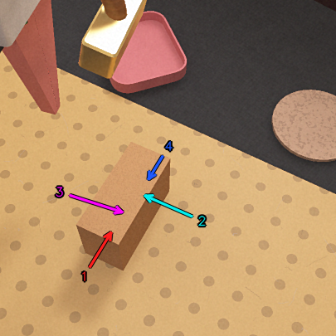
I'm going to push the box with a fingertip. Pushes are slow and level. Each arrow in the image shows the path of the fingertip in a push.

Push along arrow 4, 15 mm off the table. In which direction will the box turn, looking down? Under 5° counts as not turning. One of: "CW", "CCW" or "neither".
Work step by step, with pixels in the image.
The push goes from (162, 156) to (148, 178).
In the image, it goes mostly down.
The center of mass is at (127, 206). Projected to the push's height, it's at (127, 213).
The push's line passes through the center of mass.
Pushing down, through the center of mass, slides it with almost no turn.
Answer: neither
